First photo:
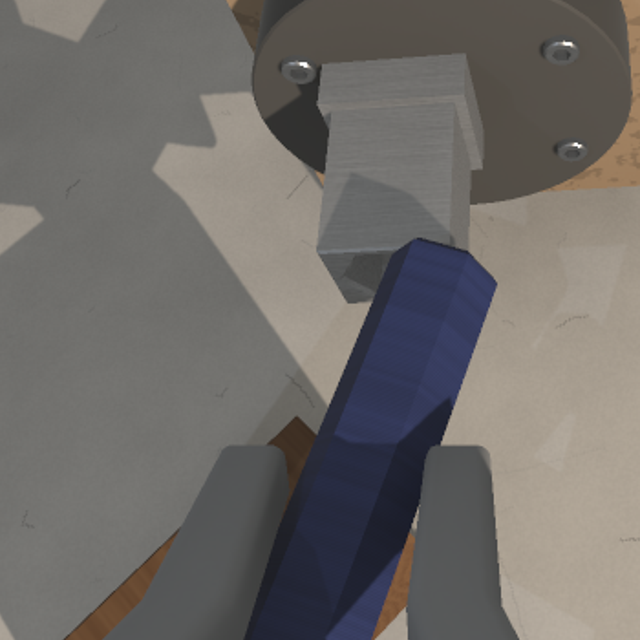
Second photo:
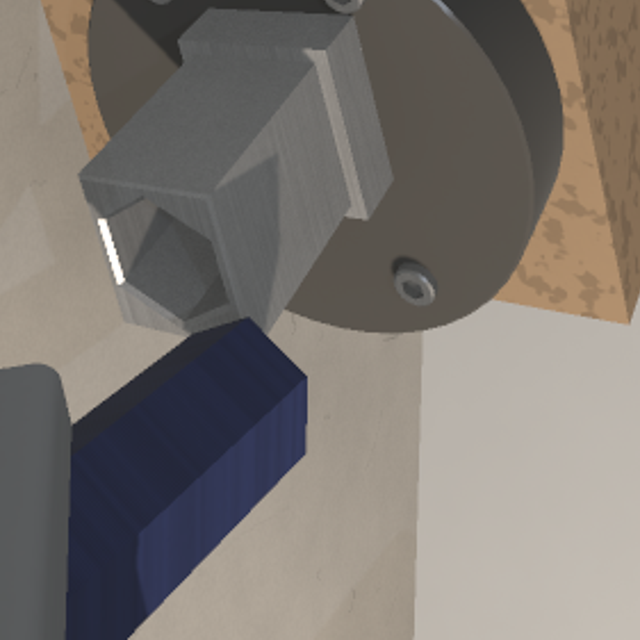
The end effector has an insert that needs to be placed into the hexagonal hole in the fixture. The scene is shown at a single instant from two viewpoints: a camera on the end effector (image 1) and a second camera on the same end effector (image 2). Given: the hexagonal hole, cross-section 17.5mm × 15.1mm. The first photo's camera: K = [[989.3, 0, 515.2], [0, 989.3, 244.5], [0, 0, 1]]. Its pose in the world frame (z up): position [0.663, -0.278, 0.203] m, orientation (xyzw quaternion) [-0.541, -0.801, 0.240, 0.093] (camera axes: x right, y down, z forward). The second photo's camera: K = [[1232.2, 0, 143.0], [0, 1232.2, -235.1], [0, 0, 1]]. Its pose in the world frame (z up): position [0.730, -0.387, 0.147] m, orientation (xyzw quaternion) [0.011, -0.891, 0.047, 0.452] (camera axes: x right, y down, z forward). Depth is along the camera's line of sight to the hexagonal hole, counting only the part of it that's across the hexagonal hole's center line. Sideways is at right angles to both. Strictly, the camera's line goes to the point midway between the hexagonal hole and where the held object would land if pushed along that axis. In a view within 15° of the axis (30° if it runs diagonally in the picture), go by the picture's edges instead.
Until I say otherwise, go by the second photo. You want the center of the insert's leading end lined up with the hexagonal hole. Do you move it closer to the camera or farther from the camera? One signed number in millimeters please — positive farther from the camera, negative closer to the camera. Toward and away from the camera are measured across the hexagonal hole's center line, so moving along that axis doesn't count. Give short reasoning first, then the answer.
The second photo: leading end at [252, 387], hexagonal hole at [162, 264]
The first photo: leading end at [446, 263], hexagonal hole at [395, 276]
Let g be the gap along the axis, d the offset away from the second photo's camera, and s the offset to the right in the second photo
s ≈ 15.9 mm
In the second photo it looks 3.3 mm out along the axis: 0.8 g + 0.6 d - 0.04 s = 3.3
In the first photo it looks 7.7 mm across the axis (right is positive): 0.9 d + 0.45 s = 7.7
Solving: g = 4.5 mm, d = 0.6 mm
Answer: -0.6
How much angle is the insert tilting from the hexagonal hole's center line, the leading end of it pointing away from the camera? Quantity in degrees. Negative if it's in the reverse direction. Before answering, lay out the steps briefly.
If it were straight, the insert would be seen about 55° from end-on
It's seen about 42° from end-on
Its tail end leans 55 - 42 = 13° closer to the camera, so its leading end points farther from the camera
Answer: 13
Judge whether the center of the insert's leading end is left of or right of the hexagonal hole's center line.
right
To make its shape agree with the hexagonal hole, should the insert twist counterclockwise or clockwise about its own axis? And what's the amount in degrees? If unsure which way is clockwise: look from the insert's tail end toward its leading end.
6° counterclockwise
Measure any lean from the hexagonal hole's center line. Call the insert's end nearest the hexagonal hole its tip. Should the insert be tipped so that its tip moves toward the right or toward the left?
Its tip should move toward the left.
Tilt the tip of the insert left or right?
Left
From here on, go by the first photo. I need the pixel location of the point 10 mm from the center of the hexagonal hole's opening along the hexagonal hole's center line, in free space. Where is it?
[391, 331]
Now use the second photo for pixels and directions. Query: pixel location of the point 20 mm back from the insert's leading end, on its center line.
[148, 479]
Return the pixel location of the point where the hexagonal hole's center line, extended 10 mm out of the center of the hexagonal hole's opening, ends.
[116, 322]
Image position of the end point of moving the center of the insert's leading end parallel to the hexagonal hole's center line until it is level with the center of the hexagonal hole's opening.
[269, 360]
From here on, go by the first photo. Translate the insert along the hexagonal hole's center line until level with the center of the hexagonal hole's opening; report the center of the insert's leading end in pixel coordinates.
[447, 239]
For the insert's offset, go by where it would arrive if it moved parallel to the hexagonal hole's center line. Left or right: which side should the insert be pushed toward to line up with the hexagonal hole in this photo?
left
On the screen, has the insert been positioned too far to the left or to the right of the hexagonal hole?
It has been positioned too far to the right.
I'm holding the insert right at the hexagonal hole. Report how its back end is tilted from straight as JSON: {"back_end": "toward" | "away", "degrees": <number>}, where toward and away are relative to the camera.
{"back_end": "away", "degrees": 4}
